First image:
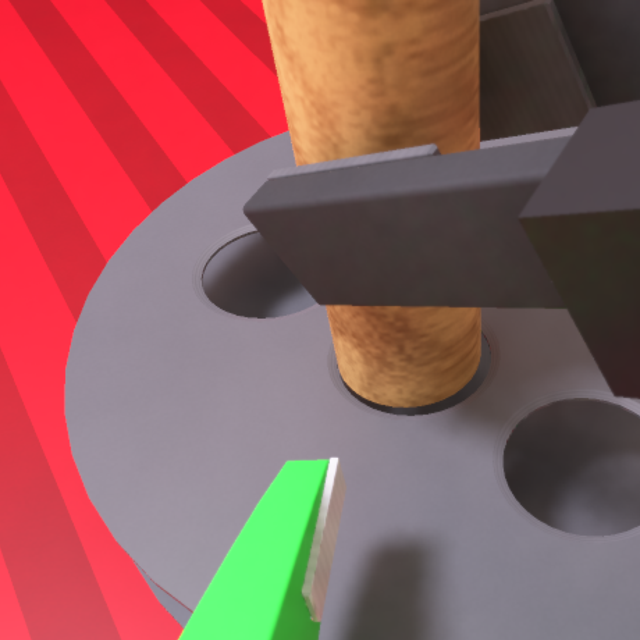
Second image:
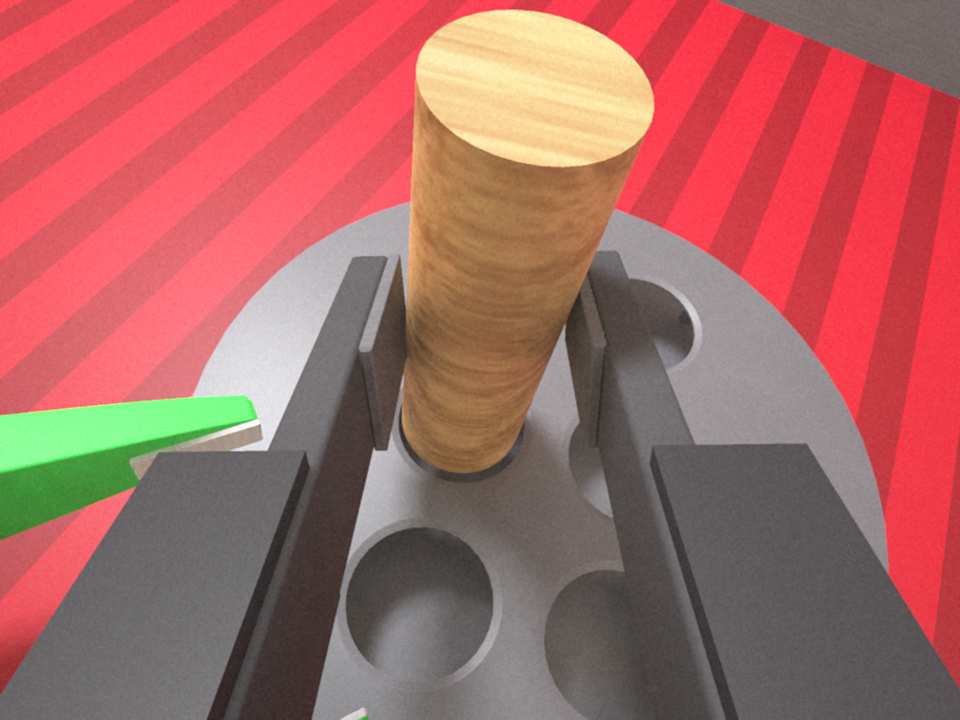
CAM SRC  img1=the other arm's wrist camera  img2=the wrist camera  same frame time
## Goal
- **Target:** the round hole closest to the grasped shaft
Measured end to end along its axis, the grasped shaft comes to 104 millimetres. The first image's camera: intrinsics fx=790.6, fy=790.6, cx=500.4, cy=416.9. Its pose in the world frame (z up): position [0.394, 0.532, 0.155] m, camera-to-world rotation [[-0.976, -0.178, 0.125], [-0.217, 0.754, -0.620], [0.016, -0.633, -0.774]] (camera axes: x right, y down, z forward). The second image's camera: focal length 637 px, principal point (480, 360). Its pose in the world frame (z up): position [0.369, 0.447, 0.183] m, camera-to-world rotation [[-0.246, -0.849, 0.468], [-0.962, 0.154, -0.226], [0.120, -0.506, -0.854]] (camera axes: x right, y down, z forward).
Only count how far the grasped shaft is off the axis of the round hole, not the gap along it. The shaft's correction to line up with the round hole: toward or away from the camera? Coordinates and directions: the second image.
Toward
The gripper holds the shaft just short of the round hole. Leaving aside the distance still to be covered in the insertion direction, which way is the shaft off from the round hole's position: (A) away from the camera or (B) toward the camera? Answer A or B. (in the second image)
A
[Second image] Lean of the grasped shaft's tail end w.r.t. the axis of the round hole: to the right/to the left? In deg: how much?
0°
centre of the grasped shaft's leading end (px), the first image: (409, 352)
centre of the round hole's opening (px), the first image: (414, 354)
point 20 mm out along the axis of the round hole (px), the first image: (407, 286)
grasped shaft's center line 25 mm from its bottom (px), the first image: (400, 265)
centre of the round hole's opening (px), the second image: (462, 421)
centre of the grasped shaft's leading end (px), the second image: (461, 417)
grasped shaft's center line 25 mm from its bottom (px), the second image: (471, 371)
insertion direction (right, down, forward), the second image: [-0.12, 0.51, 0.85]
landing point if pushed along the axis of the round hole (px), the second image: (461, 417)
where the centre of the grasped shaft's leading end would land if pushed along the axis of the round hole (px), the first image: (409, 353)
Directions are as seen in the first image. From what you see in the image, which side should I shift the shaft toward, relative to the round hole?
The right
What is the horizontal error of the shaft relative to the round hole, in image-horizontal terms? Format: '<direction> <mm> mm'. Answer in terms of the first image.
left 1.1 mm
